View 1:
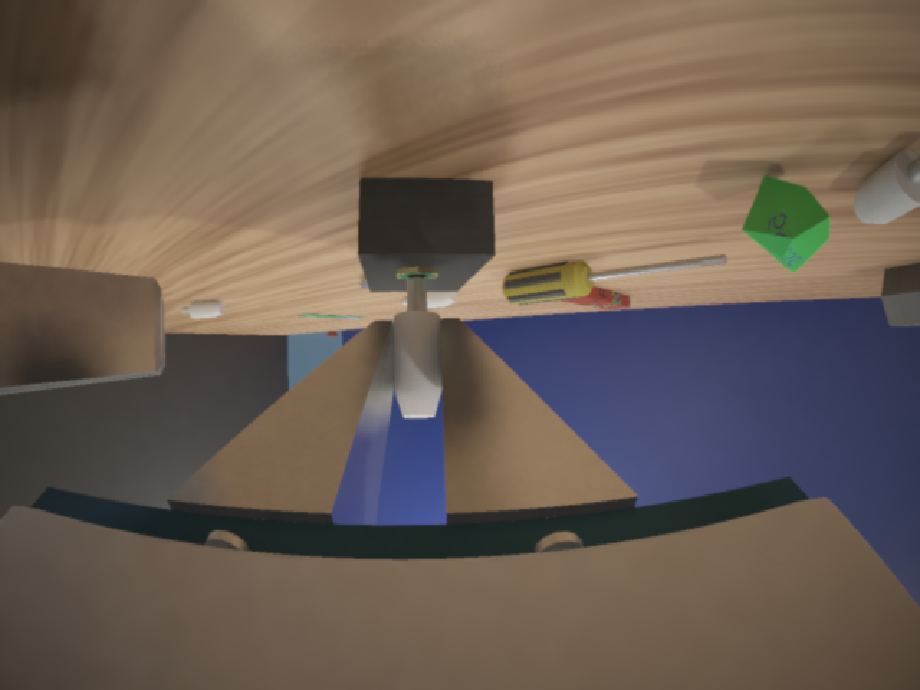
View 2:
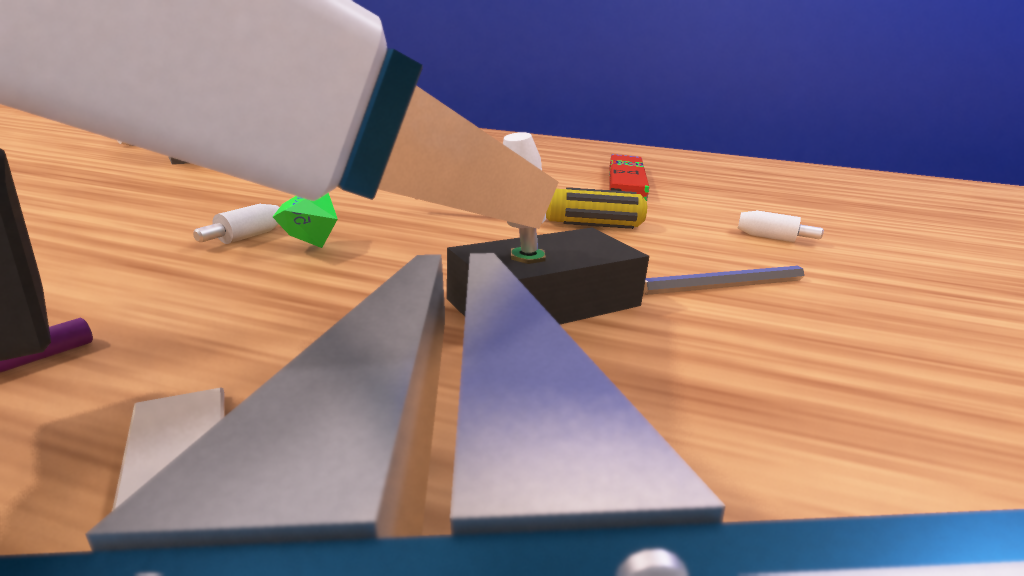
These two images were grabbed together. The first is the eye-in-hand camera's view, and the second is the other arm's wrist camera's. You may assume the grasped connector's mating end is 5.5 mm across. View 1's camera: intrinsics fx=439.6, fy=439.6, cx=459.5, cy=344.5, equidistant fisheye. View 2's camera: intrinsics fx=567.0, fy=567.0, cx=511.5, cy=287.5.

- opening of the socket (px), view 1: x=416, y=276
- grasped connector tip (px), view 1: x=416, y=278
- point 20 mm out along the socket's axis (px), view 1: x=417, y=350
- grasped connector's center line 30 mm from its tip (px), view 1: x=418, y=388
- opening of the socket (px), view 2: x=528, y=252
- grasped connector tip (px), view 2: x=529, y=250
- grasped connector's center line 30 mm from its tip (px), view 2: x=520, y=160
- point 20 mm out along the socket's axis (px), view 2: x=532, y=191
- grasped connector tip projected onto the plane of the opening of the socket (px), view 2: x=529, y=252
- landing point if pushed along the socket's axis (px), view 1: x=416, y=276

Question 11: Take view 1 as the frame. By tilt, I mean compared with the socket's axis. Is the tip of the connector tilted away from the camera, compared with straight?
Yes

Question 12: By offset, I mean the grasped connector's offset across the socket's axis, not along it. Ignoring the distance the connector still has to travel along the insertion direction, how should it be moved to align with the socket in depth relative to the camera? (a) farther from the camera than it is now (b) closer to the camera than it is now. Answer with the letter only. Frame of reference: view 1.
b

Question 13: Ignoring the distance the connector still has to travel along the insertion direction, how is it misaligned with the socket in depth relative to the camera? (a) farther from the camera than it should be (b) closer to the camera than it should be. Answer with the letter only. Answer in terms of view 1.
a
